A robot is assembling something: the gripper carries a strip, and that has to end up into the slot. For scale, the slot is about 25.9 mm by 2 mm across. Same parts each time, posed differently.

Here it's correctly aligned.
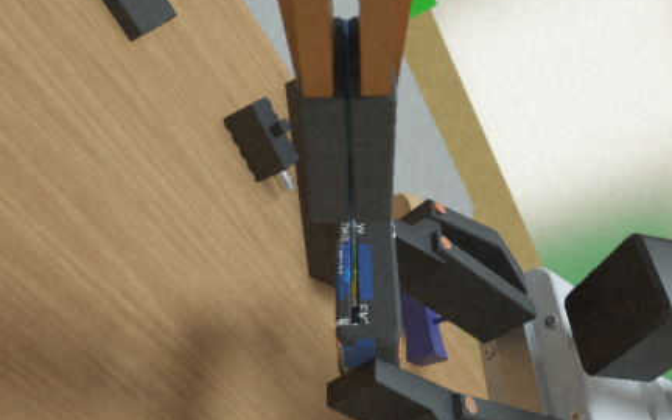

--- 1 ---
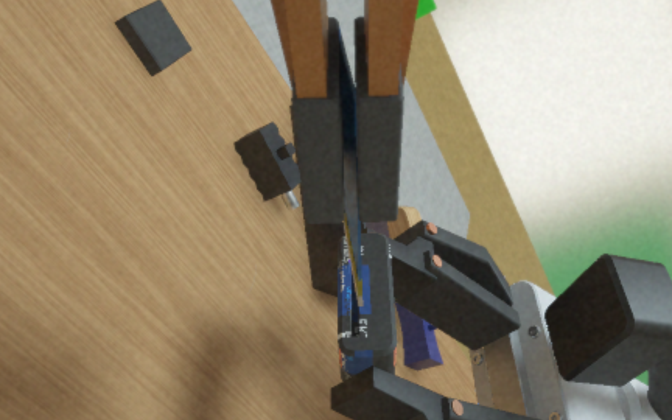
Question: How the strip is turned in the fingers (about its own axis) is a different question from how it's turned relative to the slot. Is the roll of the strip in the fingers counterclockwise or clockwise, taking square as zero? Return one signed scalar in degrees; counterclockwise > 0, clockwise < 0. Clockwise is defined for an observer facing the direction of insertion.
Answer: 8
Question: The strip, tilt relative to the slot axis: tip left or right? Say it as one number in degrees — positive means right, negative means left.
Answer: 0
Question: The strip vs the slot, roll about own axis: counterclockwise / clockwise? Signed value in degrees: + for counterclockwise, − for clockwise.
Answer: 8
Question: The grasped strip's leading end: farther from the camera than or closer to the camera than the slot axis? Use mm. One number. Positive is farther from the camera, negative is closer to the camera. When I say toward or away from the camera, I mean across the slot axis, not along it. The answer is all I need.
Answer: -8.1

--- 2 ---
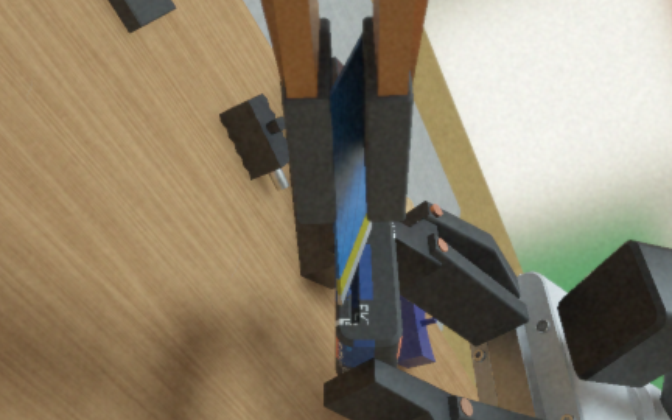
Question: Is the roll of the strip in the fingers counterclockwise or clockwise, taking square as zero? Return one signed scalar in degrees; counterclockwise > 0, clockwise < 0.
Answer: -18
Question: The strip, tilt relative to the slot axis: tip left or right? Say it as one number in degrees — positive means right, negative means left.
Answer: 2
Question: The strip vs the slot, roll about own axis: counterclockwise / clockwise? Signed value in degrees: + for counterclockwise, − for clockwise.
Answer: -18
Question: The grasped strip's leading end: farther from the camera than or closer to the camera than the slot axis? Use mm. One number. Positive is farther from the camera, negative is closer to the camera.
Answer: 0.2
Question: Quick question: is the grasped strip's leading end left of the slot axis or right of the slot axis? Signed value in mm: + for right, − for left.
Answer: 0.2

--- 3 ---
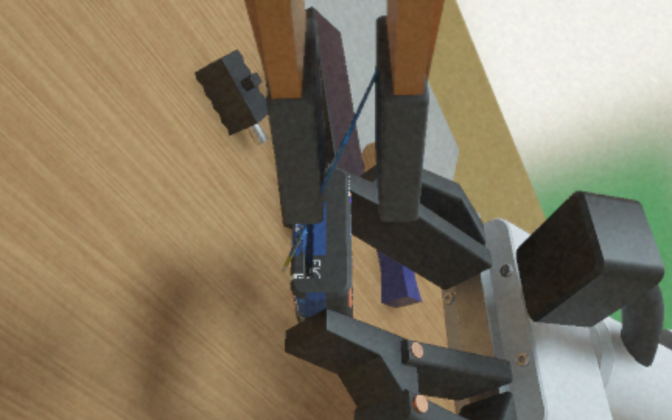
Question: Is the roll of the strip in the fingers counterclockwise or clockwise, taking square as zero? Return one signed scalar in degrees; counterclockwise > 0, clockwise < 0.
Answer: -21
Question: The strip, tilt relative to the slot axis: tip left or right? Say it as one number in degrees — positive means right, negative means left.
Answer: -15
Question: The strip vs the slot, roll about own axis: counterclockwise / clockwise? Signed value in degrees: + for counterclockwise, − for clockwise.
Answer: -20
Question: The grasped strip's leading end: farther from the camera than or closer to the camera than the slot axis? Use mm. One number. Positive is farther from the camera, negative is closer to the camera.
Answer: -5.5
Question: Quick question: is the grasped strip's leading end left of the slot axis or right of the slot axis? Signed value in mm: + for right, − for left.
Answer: -1.6

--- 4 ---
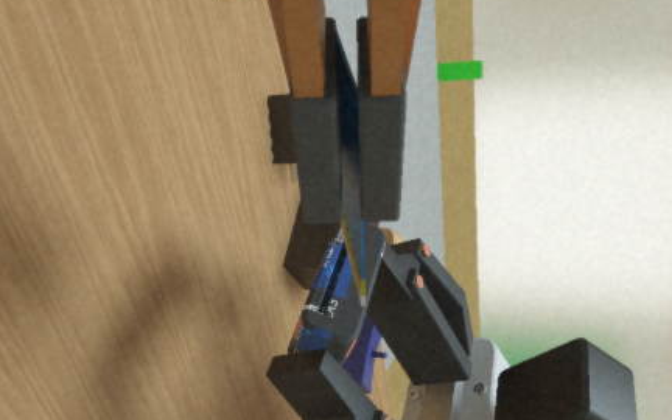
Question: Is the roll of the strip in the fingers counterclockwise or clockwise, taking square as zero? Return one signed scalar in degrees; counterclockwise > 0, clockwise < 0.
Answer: 11
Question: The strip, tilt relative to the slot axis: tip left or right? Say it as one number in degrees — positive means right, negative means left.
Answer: 16
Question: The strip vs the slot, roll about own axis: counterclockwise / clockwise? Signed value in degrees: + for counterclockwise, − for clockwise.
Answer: 27
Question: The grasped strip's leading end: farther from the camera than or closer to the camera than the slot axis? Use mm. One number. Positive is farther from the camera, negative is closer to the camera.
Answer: -8.3

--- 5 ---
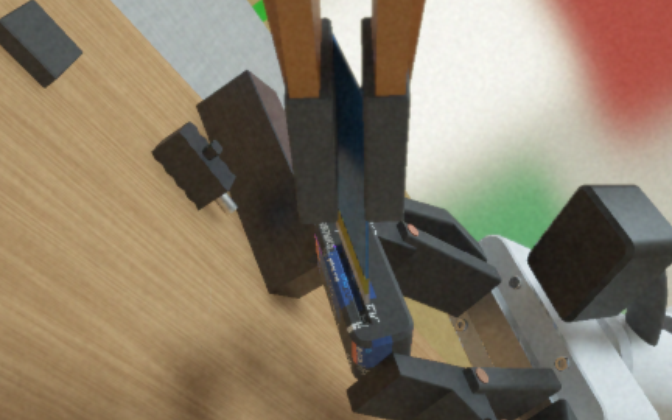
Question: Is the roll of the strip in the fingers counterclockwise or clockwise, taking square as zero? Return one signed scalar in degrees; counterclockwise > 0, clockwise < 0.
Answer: 16
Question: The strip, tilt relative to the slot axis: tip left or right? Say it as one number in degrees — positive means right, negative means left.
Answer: 0
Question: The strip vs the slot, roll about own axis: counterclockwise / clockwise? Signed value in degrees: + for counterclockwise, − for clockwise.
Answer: 0
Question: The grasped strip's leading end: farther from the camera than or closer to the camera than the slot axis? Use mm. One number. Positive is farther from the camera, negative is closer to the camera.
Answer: 0.0
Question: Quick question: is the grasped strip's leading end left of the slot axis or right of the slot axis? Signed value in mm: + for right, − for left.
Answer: 0.1

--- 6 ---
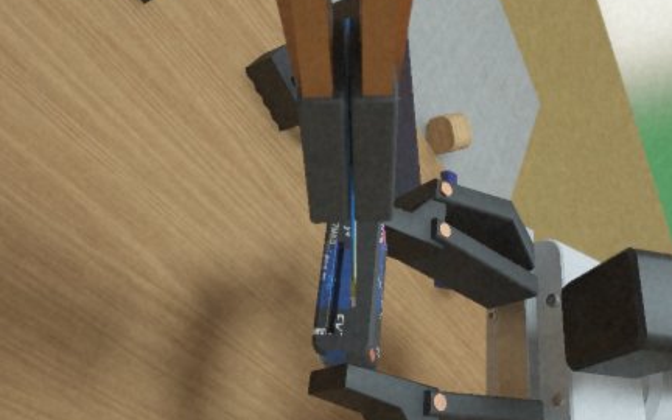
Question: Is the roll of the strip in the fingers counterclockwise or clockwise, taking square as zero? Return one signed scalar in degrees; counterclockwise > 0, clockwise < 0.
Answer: -1
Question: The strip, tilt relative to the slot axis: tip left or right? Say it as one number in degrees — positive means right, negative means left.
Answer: -9
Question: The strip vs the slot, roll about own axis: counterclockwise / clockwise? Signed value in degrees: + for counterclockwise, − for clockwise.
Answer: 6
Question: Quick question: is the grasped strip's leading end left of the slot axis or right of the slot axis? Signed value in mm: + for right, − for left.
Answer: 6.2

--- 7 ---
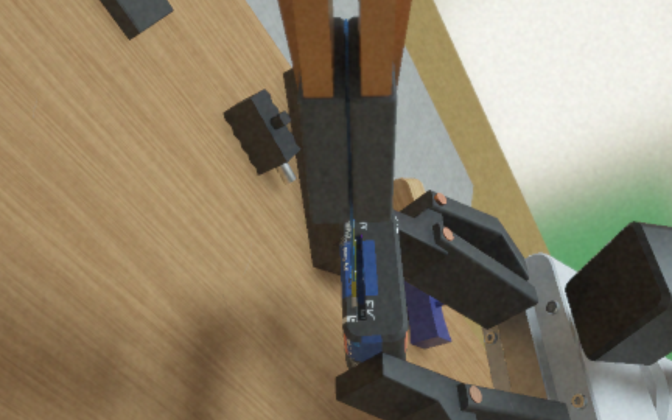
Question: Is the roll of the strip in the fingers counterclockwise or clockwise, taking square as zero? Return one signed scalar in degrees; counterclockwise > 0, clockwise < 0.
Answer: 0
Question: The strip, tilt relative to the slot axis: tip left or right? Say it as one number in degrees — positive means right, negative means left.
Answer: -1
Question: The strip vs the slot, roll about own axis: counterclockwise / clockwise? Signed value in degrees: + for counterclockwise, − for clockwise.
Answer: -1
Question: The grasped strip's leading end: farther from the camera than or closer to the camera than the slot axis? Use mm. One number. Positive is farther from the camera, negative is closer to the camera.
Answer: -2.1
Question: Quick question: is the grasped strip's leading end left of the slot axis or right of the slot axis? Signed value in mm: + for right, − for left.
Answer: -1.3
